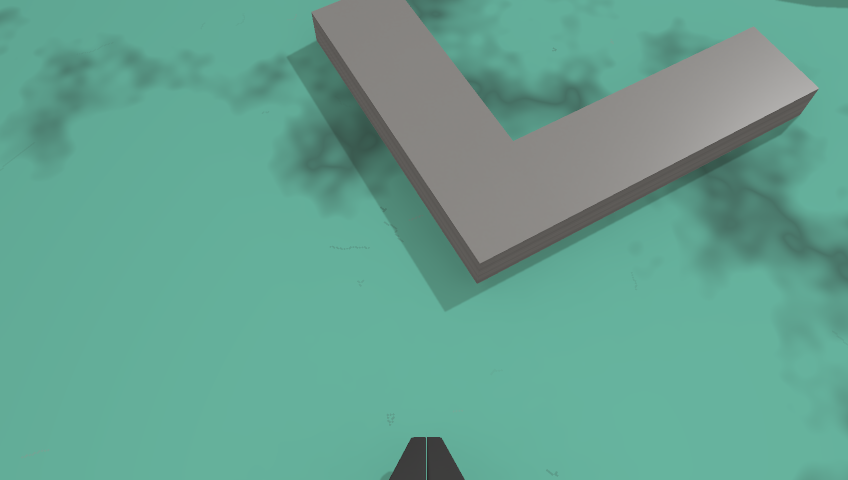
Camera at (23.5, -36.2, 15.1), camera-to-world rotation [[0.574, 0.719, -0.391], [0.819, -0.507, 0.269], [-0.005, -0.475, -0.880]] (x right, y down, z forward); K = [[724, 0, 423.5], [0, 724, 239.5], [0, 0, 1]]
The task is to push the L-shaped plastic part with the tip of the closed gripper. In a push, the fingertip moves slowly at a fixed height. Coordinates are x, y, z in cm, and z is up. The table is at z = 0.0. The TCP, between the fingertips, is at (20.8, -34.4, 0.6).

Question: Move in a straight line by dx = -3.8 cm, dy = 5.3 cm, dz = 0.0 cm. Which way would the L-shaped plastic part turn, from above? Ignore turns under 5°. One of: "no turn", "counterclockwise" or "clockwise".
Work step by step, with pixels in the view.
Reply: The push goes from (426, 443) to (517, 182).
In the view, it goes mostly up.
The center of mass is at (537, 122).
The push's line passes through the center of mass.
Pushing up, through the center of mass, slides it with almost no turn.
Answer: no turn

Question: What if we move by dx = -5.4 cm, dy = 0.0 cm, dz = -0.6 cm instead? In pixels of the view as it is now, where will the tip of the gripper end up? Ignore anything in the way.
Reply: (294, 258)
